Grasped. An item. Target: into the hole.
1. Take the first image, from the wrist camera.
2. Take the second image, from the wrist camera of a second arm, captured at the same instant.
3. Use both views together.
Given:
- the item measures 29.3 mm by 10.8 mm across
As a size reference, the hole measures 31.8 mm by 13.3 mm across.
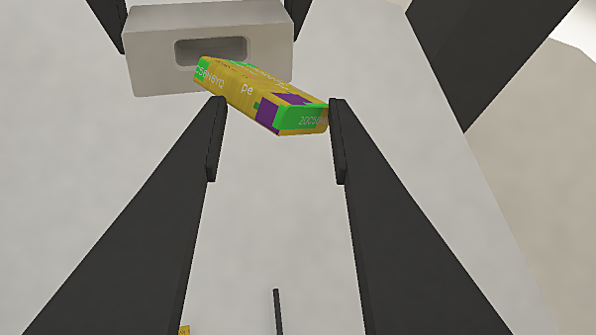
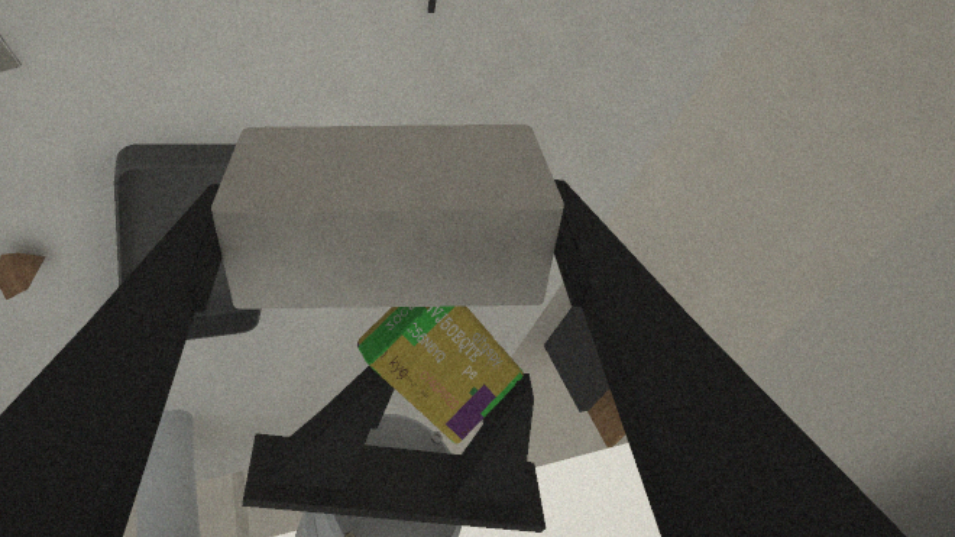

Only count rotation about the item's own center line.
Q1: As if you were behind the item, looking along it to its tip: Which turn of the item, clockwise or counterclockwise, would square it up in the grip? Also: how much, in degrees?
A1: 26.9° counterclockwise

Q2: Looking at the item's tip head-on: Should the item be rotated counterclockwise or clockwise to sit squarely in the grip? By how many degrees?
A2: 26.9° clockwise

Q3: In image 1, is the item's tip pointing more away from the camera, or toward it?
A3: Away

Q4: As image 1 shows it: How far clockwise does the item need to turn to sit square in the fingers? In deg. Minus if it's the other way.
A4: -26.9

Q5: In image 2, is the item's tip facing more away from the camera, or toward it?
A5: Toward
